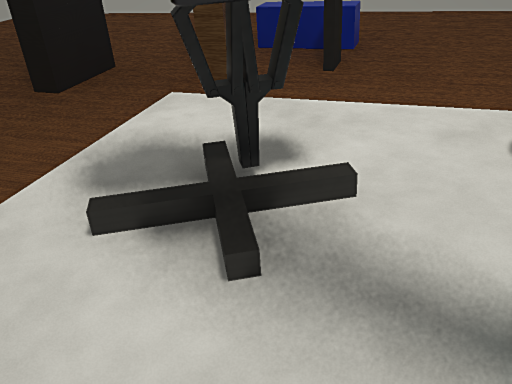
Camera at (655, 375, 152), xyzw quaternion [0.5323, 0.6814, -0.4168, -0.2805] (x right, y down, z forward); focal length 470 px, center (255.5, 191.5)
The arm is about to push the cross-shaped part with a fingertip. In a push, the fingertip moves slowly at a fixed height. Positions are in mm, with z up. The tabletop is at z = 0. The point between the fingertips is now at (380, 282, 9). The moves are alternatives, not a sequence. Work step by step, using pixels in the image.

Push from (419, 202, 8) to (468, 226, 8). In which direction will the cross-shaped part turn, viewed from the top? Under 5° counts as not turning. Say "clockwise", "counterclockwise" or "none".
Center of mass: (226, 197)
Path: (116, 182) to (109, 227)
Looking along the push, its line passes 69 mm right of the center of mass.
Pushing on the right turns it counterclockwise.
Answer: counterclockwise

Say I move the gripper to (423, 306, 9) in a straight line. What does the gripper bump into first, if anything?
Path of the gripper's tip: (249, 163) to (266, 197)
Height above the table: 9 mm to 9 mm
After 26 mm, a finger hits the cross-shaped part at (250, 176).
Answer: The cross-shaped part

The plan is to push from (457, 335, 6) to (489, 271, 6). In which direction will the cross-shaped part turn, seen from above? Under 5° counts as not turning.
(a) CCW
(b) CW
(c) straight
Center of mass: (226, 197)
Path: (302, 240) to (166, 262)
Looking along the push, its line passes 53 mm left of the center of mass.
Pushing on the left turns it clockwise.
Answer: b

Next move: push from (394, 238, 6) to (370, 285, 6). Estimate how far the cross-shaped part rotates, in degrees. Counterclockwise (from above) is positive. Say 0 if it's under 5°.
Center of mass: (226, 197)
Path: (182, 172) to (256, 161)
Looking along the push, its line passes 47 mm left of the center of mass.
Pushing on the left turns it clockwise.
Answer: -29

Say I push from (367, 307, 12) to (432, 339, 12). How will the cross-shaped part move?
Center of mass: (226, 197)
Path: (288, 154) to (318, 207)
Looking along the push, its line passes 49 mm left of the center of mass.
Pushing on the left turns it clockwise.
Answer: It slides, and turns clockwise by about 30° (seen from above).

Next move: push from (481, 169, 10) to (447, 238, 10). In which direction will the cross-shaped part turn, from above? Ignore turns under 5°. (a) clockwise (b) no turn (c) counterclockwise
Center of mass: (226, 197)
Path: (10, 225) to (144, 206)
The line of the push goes through the center of mass.
That leaves almost no lever to turn it.
Answer: b
